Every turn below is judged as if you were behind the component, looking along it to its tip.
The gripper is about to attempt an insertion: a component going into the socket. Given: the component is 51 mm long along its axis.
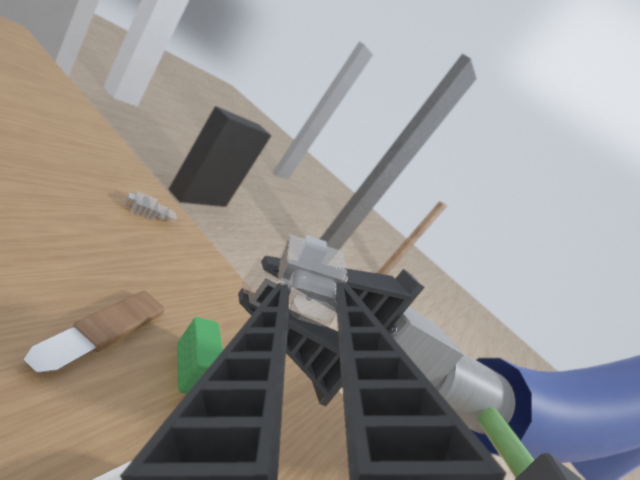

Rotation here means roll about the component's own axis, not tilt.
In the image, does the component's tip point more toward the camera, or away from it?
away
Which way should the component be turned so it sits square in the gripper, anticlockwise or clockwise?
anticlockwise
